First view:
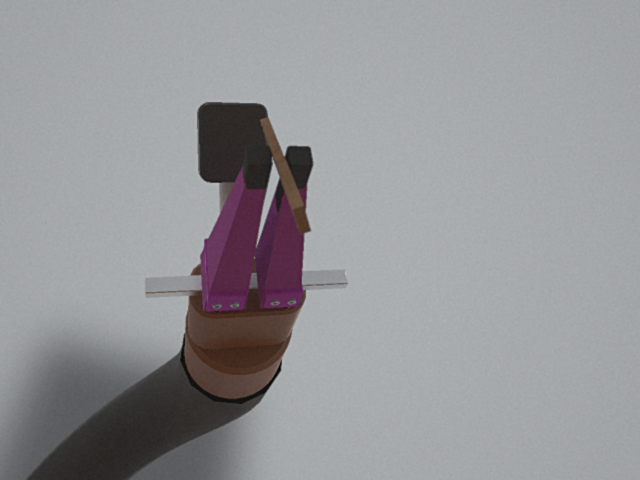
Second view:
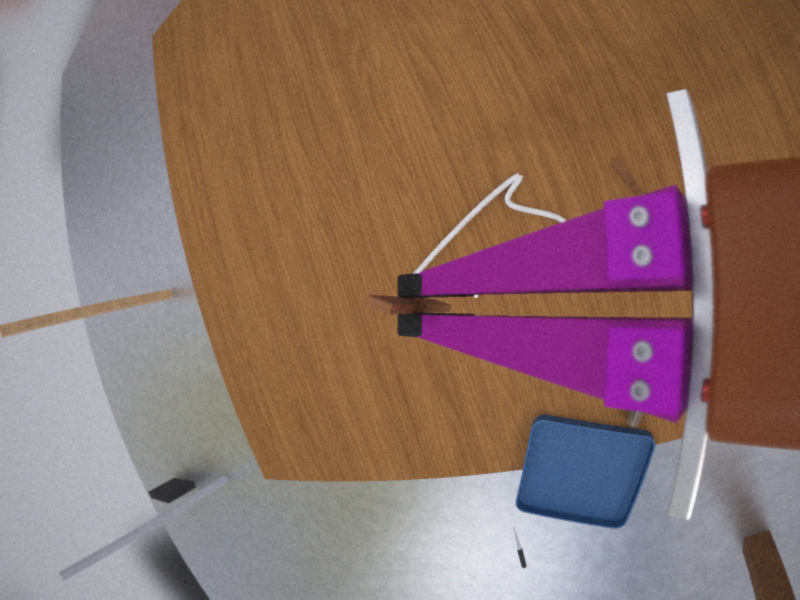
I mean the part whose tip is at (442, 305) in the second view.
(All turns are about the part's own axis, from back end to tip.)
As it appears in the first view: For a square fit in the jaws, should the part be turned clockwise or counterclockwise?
clockwise
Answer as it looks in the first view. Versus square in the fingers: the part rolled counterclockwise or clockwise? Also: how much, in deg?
counterclockwise, 19 deg
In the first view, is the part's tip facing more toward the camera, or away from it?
toward
